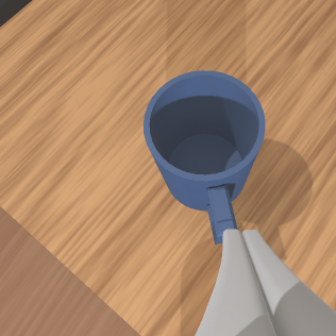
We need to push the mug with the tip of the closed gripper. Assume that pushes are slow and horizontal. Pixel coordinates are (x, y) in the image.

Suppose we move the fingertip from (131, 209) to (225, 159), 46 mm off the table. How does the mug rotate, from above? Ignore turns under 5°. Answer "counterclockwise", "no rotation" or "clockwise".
counterclockwise
